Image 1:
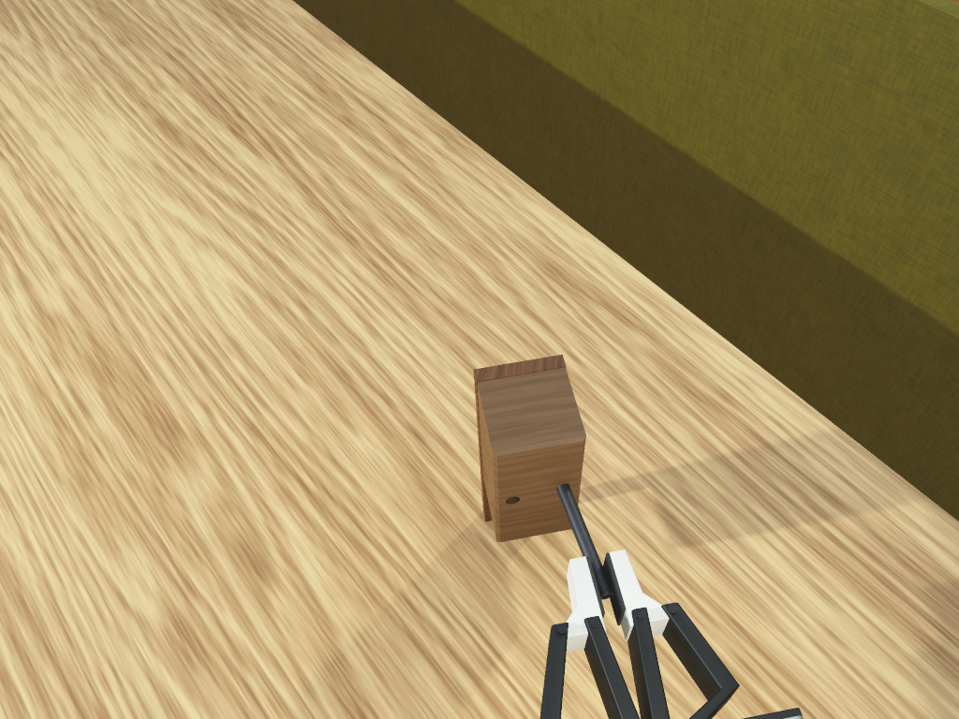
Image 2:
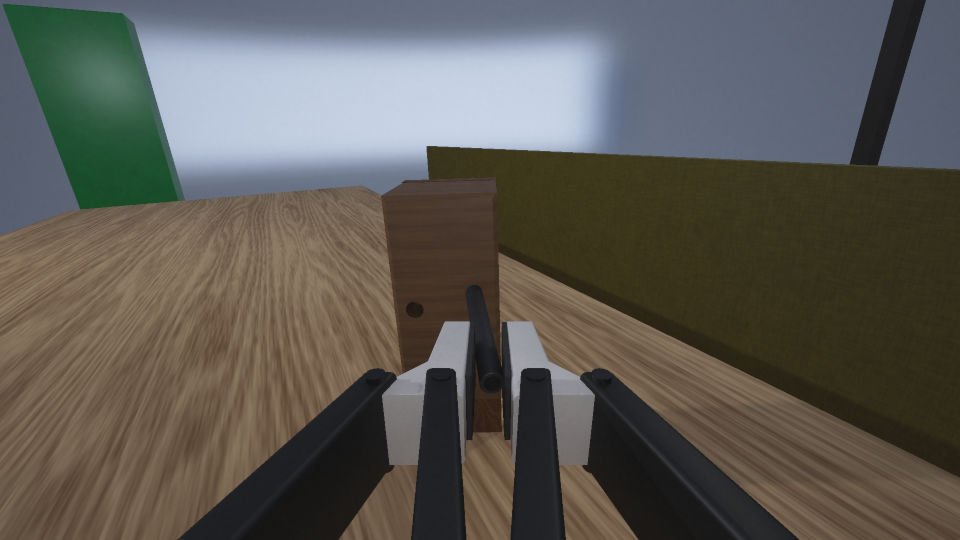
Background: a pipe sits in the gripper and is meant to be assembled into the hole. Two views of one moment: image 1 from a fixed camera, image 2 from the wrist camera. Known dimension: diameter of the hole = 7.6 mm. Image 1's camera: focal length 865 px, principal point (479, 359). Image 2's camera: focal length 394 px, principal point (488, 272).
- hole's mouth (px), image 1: (512, 500)
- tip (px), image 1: (562, 487)
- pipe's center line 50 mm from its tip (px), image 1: (599, 577)
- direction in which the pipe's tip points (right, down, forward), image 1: [-0.30, -0.78, 0.55]
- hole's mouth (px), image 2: (414, 309)
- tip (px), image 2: (473, 292)
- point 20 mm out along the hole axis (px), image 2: (405, 332)
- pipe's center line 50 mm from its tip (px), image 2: (488, 362)
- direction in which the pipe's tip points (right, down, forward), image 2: [-0.12, -0.37, 0.92]
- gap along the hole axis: 1.6 mm
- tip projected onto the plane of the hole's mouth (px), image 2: (474, 291)
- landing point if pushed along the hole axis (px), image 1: (561, 484)
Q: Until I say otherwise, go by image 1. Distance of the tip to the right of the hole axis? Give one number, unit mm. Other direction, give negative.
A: 26.5
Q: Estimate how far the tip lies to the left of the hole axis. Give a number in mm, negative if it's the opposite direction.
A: -26.5
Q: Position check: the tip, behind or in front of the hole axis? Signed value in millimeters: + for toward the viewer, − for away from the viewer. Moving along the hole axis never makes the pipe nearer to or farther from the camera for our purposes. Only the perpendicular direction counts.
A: 4.4
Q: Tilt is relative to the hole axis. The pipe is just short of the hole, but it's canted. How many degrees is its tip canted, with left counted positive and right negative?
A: +6°
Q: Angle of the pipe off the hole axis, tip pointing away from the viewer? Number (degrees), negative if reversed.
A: -3
